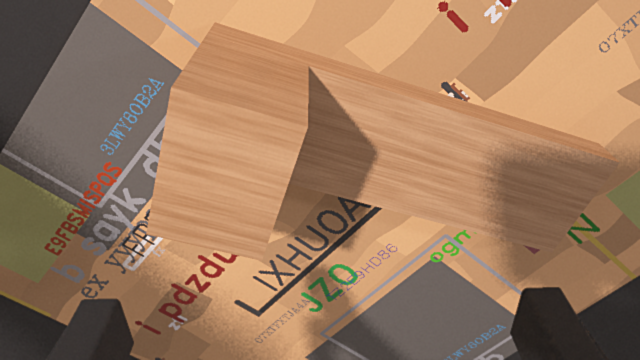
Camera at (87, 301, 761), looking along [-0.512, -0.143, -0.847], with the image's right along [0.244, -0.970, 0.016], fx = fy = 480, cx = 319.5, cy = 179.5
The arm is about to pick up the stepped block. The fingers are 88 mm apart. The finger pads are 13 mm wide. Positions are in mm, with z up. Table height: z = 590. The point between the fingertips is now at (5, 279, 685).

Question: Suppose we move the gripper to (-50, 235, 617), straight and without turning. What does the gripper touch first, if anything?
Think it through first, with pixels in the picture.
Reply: Path of the gripper's tip: (321, 316) to (388, 295)
Height above the table: 95 mm to 27 mm
Nothing is in the way.
Answer: Nothing

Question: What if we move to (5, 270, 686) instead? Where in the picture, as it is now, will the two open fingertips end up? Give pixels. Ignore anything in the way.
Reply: (168, 332) and (554, 322)

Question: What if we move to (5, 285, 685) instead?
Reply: (102, 317) and (492, 307)
